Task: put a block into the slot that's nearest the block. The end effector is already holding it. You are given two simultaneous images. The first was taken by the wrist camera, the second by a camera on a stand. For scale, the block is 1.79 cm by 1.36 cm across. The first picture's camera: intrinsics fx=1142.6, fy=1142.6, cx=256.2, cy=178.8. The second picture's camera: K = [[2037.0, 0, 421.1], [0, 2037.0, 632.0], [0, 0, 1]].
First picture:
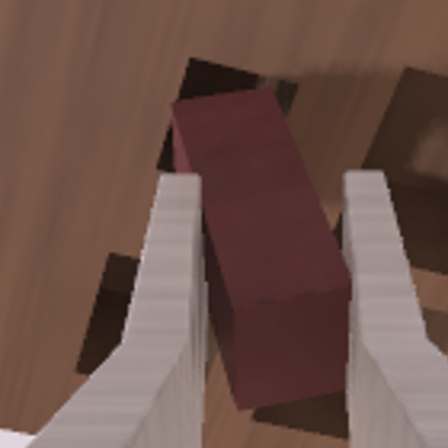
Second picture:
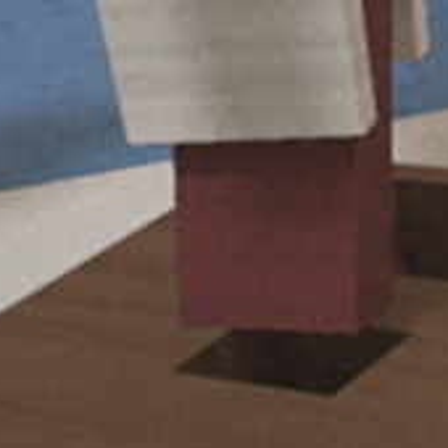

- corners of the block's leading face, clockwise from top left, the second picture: [179, 325], [225, 301], [393, 309], [356, 334]
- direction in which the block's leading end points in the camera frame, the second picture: [0.00, 0.94, 0.33]
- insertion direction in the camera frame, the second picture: [0.12, 0.84, 0.52]
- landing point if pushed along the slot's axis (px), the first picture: [223, 129]
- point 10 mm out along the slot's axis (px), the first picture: [223, 171]
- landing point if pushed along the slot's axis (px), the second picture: [294, 353]
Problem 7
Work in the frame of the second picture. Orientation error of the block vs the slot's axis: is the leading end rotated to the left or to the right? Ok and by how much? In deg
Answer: 8 degrees left
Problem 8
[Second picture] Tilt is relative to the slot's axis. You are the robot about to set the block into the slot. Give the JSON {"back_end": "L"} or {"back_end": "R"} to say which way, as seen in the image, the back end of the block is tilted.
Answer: {"back_end": "R"}
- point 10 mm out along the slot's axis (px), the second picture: [277, 258]
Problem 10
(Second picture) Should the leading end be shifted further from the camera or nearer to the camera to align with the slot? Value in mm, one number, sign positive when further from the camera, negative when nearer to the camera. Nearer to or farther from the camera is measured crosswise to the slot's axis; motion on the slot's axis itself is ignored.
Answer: 0
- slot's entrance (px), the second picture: [292, 352]
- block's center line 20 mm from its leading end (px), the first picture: [257, 244]
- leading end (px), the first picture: [222, 146]
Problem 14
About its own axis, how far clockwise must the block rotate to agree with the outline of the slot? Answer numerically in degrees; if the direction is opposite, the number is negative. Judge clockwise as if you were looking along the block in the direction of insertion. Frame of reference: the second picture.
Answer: 18
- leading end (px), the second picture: [288, 317]
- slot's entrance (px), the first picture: [225, 128]
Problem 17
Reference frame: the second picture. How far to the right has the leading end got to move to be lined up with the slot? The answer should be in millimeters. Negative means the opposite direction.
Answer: 0
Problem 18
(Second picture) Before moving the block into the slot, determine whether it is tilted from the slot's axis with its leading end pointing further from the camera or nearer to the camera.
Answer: nearer
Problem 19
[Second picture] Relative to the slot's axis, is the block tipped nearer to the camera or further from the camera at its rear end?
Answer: further
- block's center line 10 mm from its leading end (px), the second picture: [286, 215]
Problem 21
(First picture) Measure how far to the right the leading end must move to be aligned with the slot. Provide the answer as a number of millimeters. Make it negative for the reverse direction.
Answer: 0
